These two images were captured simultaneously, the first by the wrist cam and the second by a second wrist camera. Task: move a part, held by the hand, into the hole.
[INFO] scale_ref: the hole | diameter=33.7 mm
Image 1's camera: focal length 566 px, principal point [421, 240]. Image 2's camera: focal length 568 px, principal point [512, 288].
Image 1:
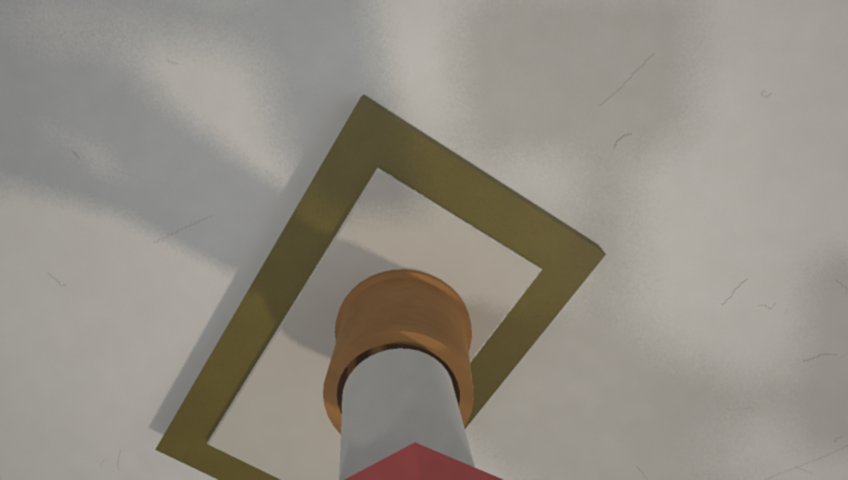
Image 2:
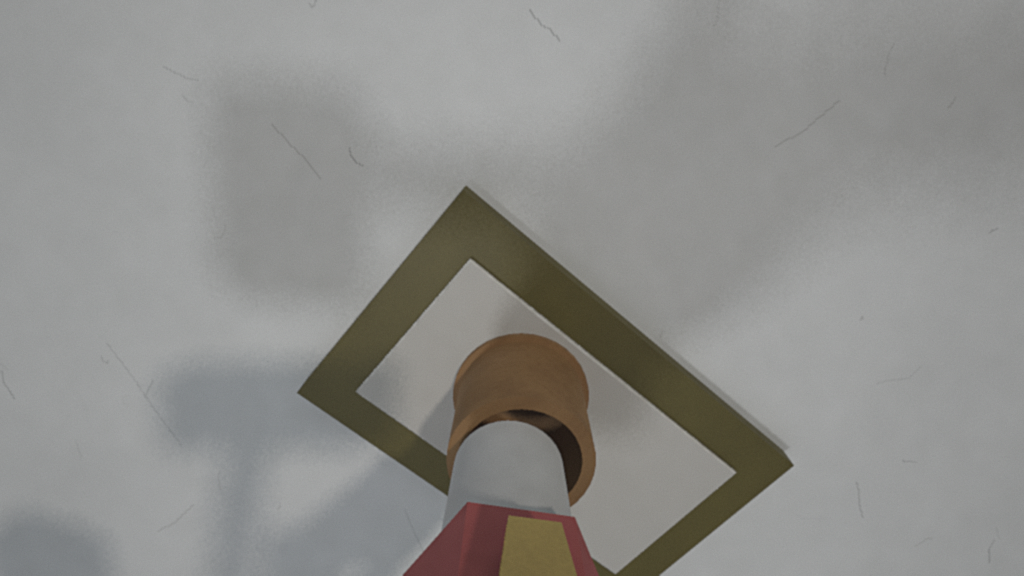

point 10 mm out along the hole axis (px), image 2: [521, 486]
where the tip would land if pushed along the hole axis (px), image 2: [508, 460]
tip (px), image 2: [508, 471]
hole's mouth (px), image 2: [521, 462]
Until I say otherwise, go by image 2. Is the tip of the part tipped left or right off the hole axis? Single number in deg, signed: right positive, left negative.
-1
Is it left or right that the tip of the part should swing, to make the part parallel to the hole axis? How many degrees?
right, 1°
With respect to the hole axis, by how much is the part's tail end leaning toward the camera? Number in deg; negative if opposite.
7
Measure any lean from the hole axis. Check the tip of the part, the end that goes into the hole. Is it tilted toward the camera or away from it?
Away from it
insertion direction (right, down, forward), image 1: [0.01, -0.34, 0.94]
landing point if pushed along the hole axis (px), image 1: [399, 386]
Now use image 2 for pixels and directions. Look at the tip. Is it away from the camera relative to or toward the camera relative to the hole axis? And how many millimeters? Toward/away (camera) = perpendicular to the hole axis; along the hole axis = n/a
toward, 1 mm
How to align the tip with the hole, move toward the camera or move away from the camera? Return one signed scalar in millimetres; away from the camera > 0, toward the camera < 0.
1
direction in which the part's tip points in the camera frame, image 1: [-0.11, -0.34, 0.94]
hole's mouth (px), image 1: [398, 397]
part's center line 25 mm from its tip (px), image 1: [406, 464]
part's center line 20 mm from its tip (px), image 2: [507, 517]
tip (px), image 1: [398, 397]
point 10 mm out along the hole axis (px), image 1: [396, 421]
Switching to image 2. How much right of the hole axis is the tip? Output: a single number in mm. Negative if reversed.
-3
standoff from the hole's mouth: 5 mm
